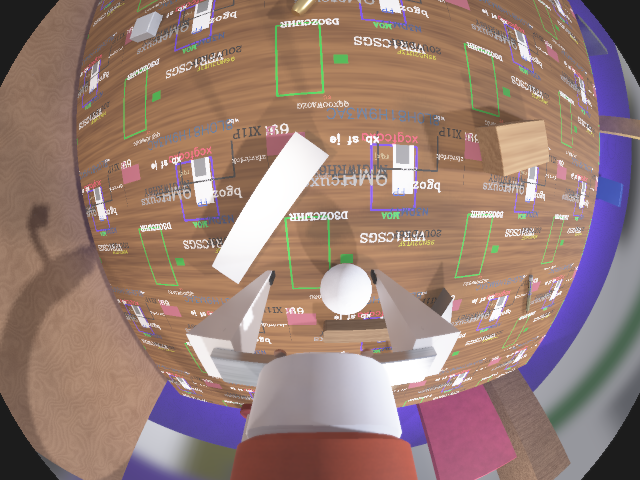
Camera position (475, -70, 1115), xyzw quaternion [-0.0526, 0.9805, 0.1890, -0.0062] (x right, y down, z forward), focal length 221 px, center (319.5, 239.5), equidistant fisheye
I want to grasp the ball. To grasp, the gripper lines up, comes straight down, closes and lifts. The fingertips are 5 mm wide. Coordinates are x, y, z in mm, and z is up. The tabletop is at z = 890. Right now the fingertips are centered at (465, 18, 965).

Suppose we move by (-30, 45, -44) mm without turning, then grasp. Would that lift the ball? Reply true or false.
true

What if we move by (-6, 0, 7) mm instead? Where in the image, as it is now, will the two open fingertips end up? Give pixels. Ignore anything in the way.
(281, 278) and (380, 276)

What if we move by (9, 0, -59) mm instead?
(277, 243) and (350, 242)

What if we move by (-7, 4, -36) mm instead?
(290, 258) and (369, 257)

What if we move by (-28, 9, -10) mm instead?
(309, 279) and (395, 277)
